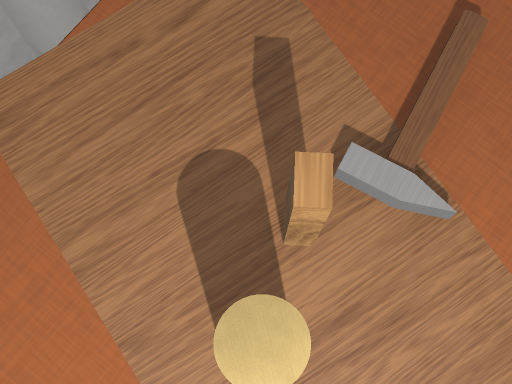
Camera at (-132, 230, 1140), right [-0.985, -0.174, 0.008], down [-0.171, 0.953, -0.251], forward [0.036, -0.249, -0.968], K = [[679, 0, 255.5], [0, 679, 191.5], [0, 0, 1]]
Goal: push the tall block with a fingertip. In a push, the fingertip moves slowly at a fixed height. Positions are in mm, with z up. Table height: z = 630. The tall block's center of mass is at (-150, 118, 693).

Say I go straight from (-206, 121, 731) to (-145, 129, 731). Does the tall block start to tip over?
Yes.
